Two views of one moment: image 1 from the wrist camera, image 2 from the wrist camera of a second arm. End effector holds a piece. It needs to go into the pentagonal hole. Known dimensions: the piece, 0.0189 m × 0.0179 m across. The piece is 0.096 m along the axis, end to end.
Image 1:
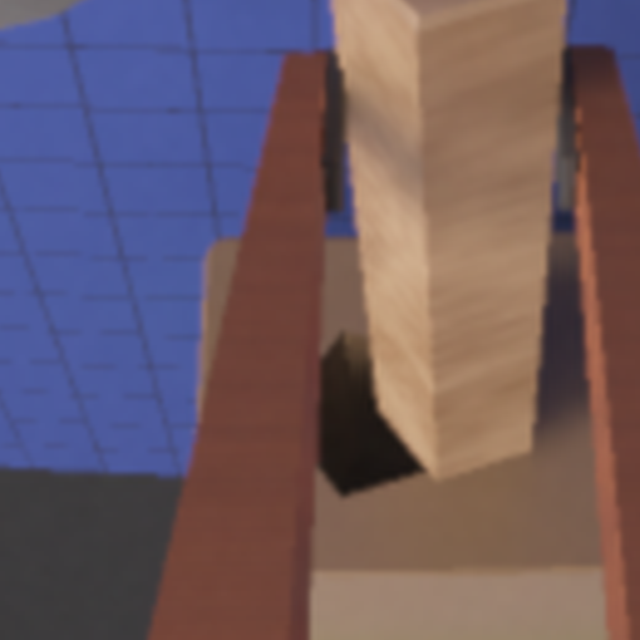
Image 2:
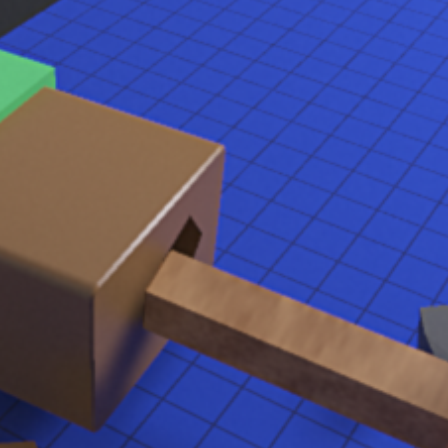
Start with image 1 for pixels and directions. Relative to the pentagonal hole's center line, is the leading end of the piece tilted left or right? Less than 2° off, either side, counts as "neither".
neither

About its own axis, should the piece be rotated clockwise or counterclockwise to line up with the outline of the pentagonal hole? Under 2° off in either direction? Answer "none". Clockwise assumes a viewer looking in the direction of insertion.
none

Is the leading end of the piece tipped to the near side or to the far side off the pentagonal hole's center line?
near side

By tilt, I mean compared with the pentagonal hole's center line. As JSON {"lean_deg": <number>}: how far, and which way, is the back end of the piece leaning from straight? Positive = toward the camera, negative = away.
{"lean_deg": -2}
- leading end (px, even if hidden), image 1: x=461, y=409
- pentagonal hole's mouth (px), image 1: x=372, y=412
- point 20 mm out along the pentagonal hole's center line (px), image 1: x=363, y=350
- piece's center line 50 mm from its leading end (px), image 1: x=459, y=214
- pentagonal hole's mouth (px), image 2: x=180, y=260
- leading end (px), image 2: x=159, y=288
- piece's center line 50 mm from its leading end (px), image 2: x=367, y=375
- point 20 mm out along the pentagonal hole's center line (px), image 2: x=258, y=290
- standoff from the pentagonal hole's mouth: 0.4 mm
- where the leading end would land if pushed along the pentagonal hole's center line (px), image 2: x=158, y=287
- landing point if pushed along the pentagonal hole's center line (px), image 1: x=461, y=410
